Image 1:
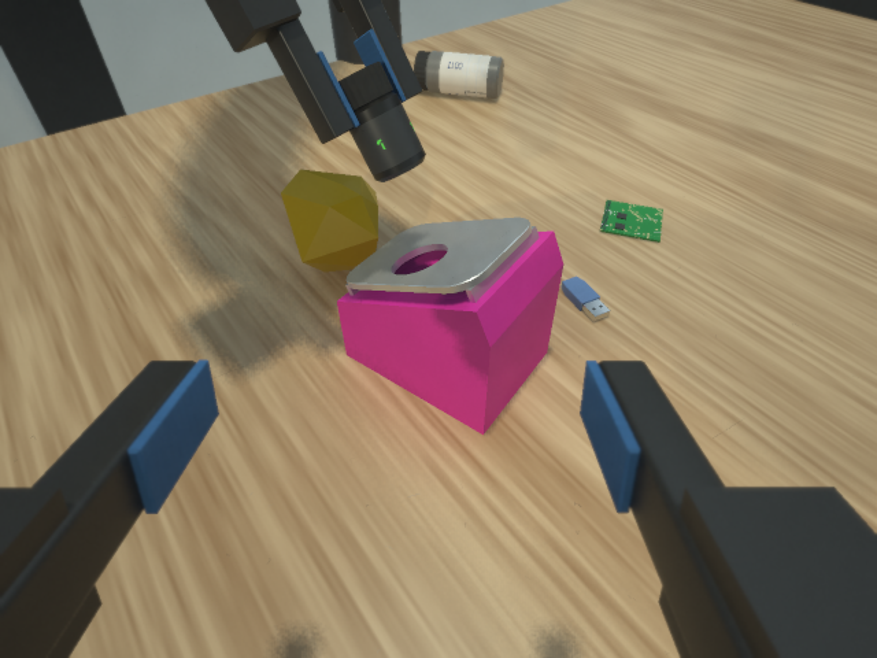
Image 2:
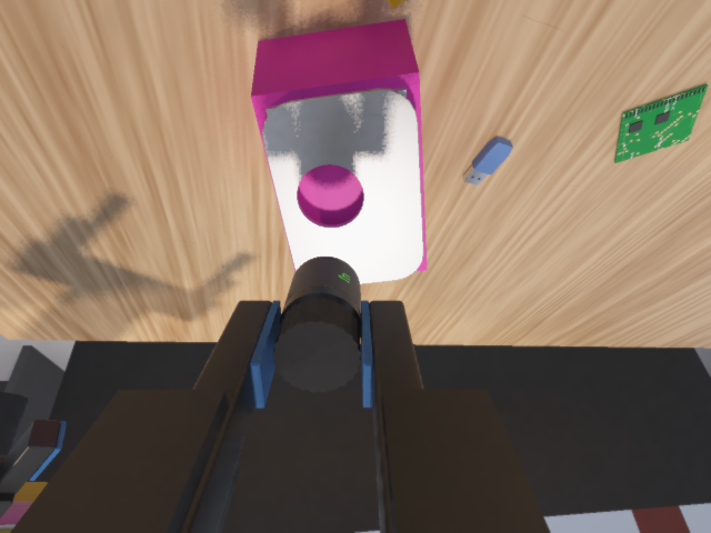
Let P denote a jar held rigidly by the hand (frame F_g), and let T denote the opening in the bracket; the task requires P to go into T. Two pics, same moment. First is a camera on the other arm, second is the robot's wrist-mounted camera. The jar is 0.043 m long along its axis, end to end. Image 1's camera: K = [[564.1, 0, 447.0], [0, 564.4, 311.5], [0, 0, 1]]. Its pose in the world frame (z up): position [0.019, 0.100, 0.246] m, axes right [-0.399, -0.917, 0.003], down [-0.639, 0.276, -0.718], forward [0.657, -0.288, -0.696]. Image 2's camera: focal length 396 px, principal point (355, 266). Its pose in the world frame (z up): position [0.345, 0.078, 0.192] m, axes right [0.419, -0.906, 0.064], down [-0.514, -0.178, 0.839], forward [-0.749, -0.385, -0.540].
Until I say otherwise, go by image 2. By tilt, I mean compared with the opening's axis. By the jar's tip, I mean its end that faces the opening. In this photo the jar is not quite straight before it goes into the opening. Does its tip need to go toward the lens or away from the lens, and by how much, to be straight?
Toward the lens, 7°
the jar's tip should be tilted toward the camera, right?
yes
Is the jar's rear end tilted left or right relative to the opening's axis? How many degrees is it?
left, 1°
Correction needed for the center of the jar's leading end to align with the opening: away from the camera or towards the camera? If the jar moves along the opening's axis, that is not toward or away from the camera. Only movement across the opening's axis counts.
towards
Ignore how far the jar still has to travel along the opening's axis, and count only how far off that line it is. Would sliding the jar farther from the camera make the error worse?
Yes
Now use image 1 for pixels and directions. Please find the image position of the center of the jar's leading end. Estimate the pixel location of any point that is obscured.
(402, 171)
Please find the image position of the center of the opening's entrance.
(419, 258)
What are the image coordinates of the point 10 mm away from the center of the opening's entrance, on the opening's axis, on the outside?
(411, 241)
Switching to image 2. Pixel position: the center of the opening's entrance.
(330, 197)
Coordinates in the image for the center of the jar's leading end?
(326, 284)
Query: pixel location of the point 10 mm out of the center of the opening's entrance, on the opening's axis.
(329, 206)
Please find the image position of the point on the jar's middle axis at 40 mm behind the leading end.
(317, 351)
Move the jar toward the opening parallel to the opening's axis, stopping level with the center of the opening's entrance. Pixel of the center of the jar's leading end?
(331, 228)
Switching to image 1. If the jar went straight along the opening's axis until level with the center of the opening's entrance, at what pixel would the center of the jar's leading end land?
(439, 260)
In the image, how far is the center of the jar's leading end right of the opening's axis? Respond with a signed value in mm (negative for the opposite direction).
9
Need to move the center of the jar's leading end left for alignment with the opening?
yes
